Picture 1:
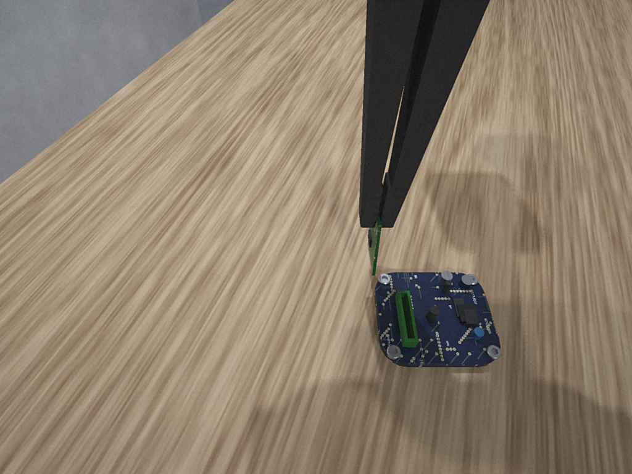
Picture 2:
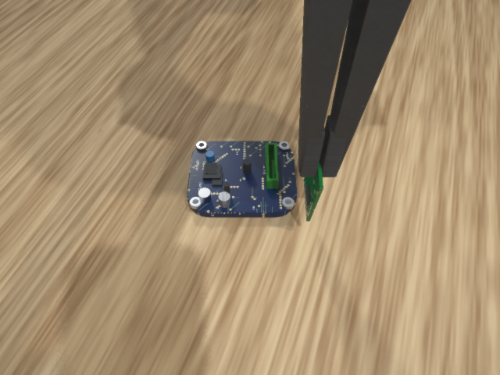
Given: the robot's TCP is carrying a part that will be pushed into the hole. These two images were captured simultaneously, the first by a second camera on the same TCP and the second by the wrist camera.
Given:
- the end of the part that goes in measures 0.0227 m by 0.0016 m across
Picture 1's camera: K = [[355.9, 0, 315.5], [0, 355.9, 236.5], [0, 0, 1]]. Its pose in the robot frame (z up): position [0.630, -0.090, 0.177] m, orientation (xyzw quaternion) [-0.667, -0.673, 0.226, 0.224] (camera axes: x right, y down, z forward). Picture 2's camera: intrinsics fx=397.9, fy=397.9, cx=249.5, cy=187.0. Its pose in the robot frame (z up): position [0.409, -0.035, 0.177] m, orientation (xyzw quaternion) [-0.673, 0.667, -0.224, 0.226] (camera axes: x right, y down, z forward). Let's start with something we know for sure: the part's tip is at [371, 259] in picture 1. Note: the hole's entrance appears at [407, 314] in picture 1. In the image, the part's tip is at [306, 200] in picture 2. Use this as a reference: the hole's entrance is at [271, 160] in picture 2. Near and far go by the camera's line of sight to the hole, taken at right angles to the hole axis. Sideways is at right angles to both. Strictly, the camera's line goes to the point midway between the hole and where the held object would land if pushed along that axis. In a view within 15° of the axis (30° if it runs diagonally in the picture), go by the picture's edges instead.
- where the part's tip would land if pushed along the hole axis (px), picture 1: [370, 264]
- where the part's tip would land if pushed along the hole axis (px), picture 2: [305, 205]
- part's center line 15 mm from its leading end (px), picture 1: [373, 239]
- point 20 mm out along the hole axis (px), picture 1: [416, 295]
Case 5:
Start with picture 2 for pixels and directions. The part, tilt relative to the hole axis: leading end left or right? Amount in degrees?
3 deg left
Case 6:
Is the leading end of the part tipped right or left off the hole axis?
left
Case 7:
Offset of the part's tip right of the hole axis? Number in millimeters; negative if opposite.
20.3
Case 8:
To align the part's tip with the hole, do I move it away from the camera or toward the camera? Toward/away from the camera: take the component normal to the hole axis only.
away
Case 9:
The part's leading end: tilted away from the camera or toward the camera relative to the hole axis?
away
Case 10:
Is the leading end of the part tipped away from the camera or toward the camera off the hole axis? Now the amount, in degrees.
9 deg away
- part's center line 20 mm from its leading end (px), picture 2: [313, 180]
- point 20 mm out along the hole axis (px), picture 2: [273, 134]
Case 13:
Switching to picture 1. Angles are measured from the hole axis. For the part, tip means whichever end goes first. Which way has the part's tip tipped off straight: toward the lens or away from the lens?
Toward the lens, by 8°.
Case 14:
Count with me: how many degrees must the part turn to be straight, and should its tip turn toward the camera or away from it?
8 degrees, away from the camera.
